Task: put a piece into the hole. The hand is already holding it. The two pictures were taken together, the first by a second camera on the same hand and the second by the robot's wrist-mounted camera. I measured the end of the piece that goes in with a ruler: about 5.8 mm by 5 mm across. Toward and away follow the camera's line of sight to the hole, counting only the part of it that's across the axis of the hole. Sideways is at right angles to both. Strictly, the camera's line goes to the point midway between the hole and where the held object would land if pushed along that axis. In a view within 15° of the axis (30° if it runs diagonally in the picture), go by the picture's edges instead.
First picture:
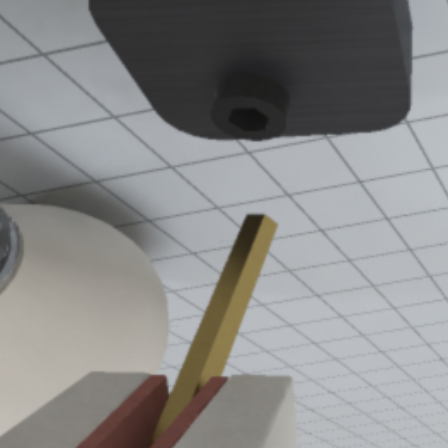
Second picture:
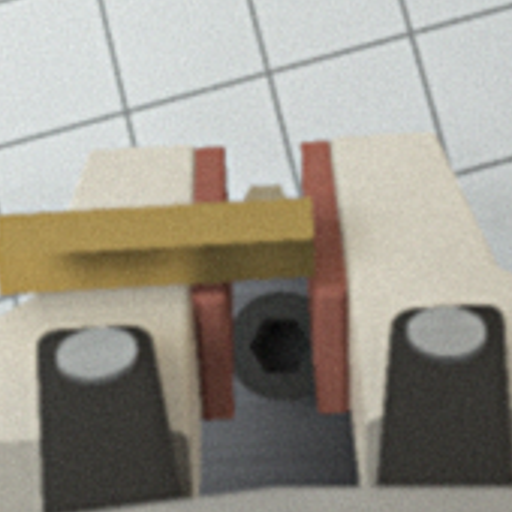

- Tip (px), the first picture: (260, 222)
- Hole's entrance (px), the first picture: (249, 119)
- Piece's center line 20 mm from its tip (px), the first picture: (217, 332)
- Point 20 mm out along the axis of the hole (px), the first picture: (226, 231)
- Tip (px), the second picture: (266, 210)
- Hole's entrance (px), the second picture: (280, 345)
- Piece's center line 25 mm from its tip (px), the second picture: (266, 222)
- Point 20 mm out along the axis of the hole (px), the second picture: (255, 338)
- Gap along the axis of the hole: 11.2 mm
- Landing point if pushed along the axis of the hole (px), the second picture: (279, 223)
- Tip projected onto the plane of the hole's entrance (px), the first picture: (270, 166)
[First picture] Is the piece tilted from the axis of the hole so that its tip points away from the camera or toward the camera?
Away
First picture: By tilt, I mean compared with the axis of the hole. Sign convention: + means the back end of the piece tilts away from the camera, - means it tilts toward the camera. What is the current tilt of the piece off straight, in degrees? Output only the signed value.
-6
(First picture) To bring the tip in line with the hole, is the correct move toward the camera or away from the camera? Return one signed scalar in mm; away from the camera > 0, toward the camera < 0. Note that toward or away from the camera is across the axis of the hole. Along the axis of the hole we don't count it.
-11.6
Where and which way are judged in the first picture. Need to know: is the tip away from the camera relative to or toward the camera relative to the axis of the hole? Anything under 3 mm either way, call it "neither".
Away
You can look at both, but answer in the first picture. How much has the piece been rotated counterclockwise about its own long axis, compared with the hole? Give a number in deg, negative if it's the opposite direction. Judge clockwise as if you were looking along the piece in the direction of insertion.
0
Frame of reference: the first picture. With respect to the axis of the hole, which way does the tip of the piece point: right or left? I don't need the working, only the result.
Right
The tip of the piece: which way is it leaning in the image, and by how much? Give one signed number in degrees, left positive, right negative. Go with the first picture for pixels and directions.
-10°
